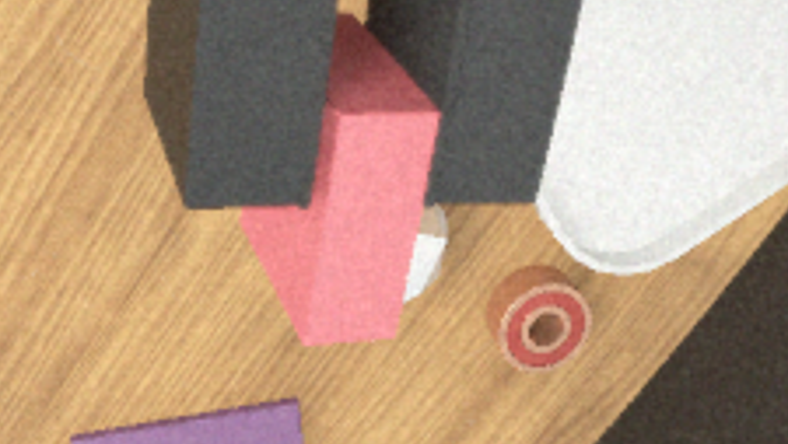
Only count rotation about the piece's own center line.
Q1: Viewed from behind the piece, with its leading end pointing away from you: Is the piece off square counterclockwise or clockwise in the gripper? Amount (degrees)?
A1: Counterclockwise, 4 degrees
